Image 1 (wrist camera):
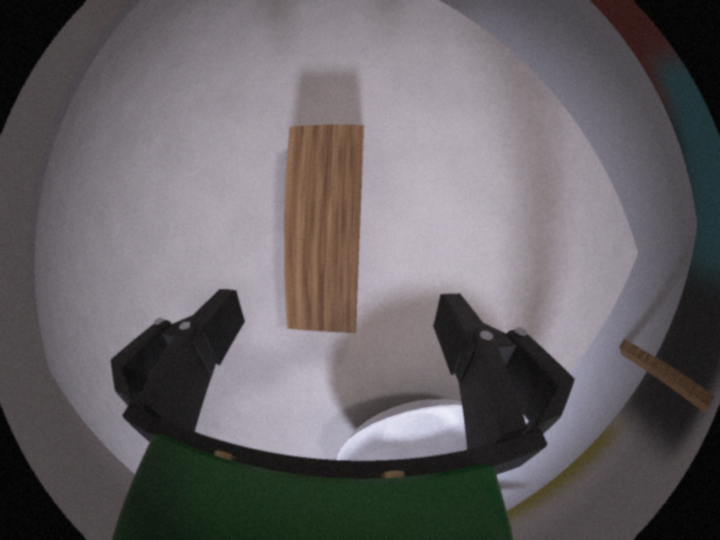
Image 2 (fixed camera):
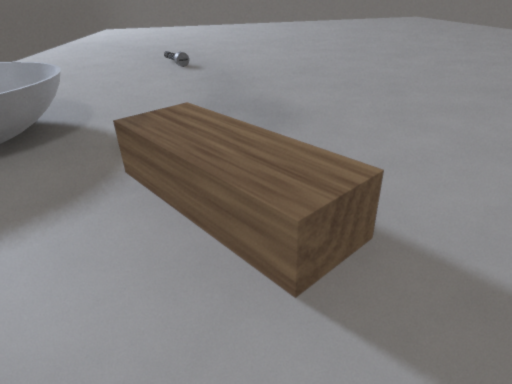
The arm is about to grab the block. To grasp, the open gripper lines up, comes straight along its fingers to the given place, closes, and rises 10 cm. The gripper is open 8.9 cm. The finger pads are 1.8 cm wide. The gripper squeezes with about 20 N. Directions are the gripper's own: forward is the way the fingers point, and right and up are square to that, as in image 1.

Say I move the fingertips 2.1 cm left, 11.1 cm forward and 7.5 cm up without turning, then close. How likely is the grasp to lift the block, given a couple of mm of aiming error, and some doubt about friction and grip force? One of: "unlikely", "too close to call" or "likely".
likely

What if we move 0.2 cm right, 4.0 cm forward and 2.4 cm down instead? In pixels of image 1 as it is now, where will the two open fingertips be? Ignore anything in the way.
(278, 302) and (416, 304)

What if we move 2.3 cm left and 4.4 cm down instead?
(228, 363) and (379, 375)
